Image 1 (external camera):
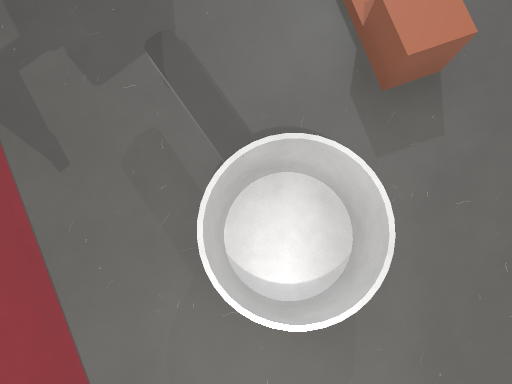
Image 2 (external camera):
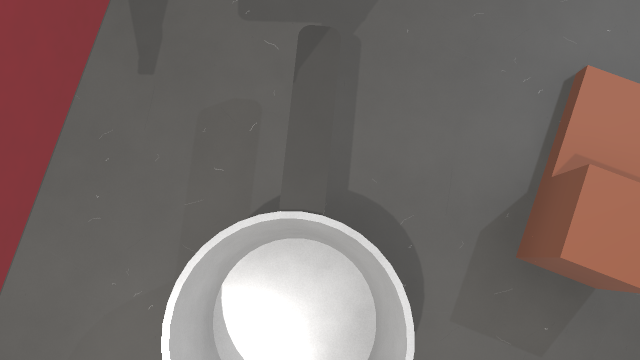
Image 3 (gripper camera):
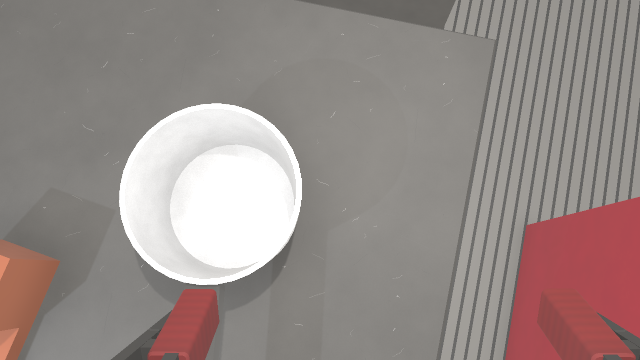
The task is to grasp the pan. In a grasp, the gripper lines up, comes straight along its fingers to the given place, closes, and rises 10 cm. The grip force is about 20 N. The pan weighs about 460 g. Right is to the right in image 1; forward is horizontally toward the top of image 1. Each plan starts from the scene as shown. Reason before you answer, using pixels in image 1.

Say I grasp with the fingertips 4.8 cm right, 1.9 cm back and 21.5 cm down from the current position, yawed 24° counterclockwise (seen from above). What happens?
Open fingertips: [177, 327] and [232, 224]
Their height above the table: 2.2 cm
Way in: a finger hits the pan at [207, 193].
Answer: A finger hits the pan on the way in.

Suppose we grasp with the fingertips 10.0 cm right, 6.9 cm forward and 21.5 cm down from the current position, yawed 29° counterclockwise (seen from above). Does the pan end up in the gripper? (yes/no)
Open fingertips: [260, 198] and [300, 101]
Their height above the table: 2.2 cm
Way in: a finger hits the pan at [211, 181].
Answer: no
